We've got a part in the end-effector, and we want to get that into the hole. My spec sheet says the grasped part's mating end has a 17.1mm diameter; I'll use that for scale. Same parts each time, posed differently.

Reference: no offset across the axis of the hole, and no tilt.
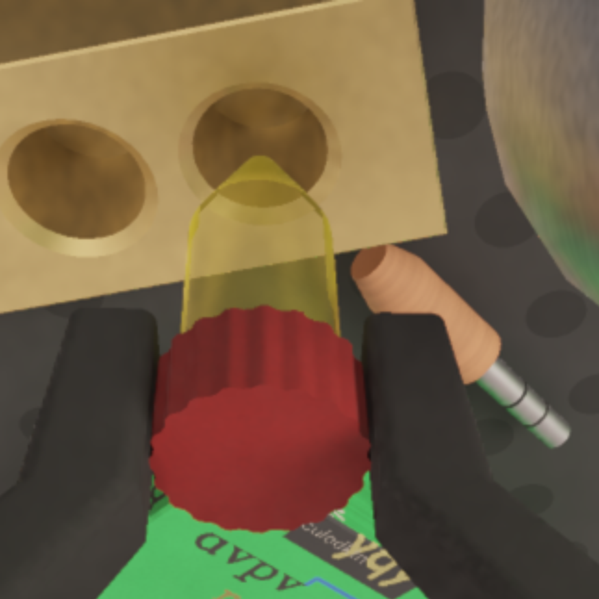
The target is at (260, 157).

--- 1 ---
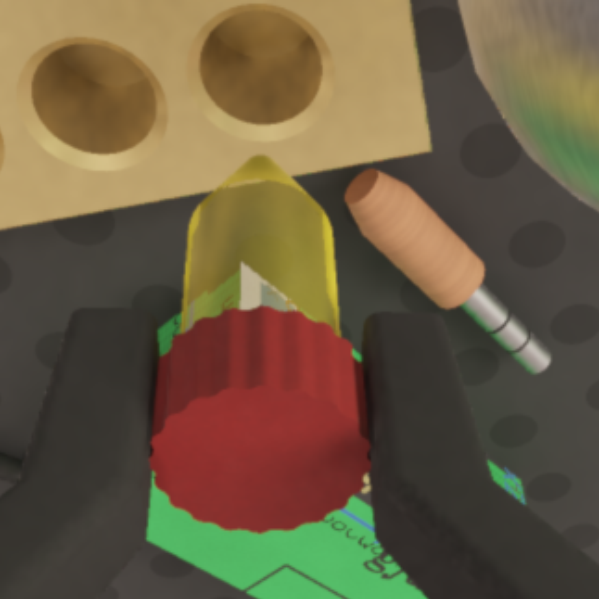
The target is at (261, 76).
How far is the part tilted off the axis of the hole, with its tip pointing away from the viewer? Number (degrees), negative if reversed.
0
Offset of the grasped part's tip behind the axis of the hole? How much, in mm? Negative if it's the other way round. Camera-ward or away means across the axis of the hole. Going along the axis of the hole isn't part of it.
0.2
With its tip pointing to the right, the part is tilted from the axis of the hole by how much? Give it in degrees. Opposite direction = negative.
0
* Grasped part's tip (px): (260, 169)
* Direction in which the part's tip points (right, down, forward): [-0.09, -0.73, 0.67]

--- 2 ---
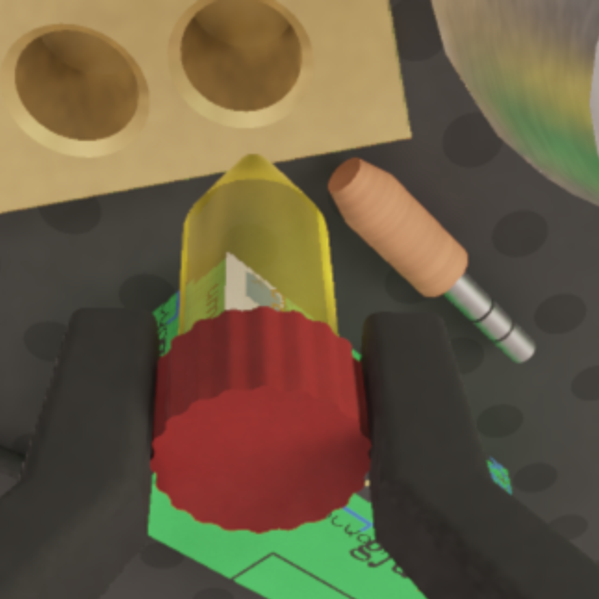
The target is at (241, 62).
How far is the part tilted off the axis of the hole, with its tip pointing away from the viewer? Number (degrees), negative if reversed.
0
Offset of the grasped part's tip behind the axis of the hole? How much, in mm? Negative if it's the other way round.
0.0
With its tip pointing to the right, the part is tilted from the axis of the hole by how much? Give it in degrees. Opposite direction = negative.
-1
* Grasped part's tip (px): (253, 168)
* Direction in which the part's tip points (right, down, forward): [-0.11, -0.74, 0.67]

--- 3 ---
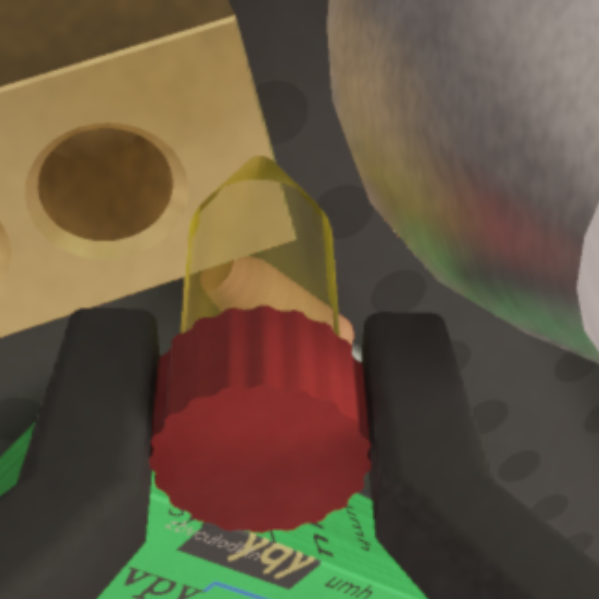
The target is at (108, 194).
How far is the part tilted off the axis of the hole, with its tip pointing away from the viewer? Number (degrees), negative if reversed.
4
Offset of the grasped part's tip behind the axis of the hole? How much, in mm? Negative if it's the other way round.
-2.5
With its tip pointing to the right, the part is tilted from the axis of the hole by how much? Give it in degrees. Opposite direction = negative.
13
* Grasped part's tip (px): (260, 170)
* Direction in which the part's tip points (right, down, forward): [-0.09, -0.73, 0.68]

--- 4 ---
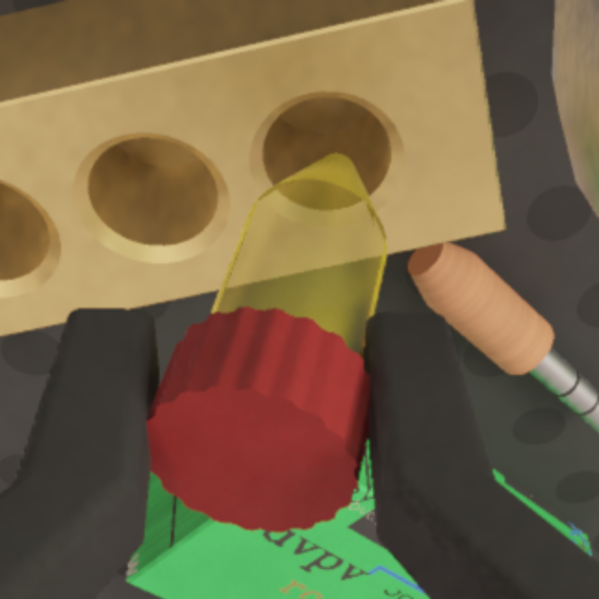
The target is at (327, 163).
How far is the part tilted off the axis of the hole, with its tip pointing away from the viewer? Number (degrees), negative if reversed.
0
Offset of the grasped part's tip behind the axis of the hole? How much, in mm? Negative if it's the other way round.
-4.1
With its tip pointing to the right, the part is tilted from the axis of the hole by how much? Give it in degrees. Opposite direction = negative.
13
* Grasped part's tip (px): (338, 167)
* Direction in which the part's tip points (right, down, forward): [0.13, -0.74, 0.66]

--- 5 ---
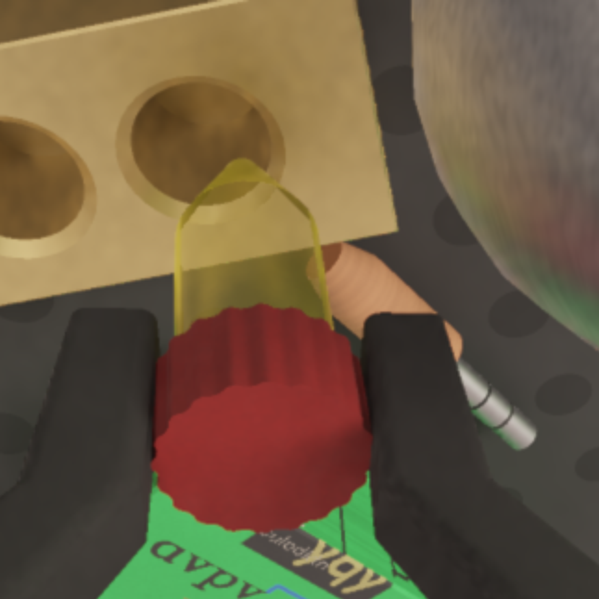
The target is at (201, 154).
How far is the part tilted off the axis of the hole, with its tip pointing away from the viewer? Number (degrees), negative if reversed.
1
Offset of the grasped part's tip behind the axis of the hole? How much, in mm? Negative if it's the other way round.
2.2
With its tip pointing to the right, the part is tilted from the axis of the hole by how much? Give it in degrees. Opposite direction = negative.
-2
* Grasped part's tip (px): (242, 173)
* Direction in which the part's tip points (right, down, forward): [-0.15, -0.72, 0.68]

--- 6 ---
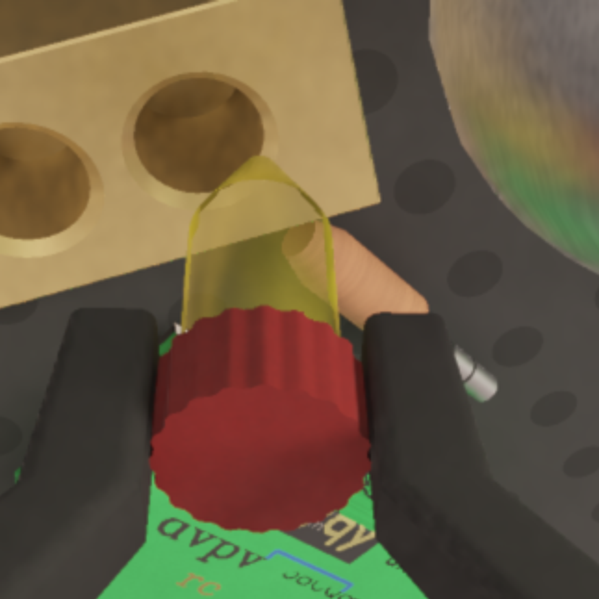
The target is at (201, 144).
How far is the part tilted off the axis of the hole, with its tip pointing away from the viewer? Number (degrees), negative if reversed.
2
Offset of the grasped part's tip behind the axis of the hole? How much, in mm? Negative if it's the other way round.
-1.5
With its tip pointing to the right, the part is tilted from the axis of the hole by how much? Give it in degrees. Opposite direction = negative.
9
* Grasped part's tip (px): (260, 170)
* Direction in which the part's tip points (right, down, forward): [-0.09, -0.73, 0.68]

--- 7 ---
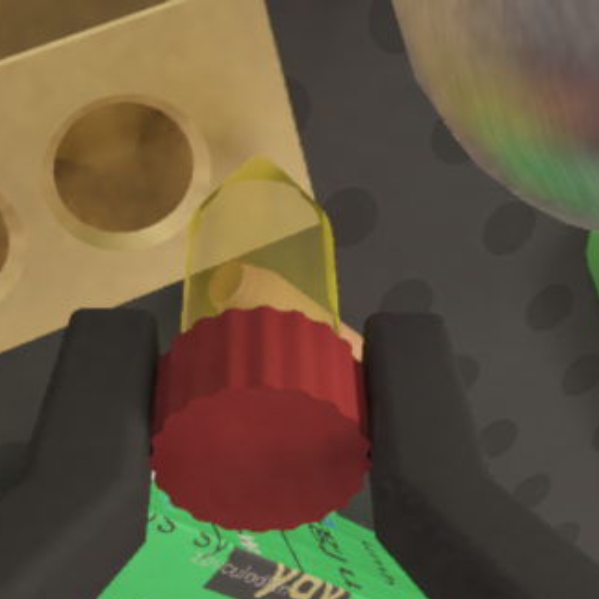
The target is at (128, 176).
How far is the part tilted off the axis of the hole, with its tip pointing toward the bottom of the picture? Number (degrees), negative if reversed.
-5
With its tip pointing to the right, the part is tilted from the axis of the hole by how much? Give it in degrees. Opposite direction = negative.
20
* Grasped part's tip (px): (260, 170)
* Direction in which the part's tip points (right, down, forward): [-0.09, -0.73, 0.68]
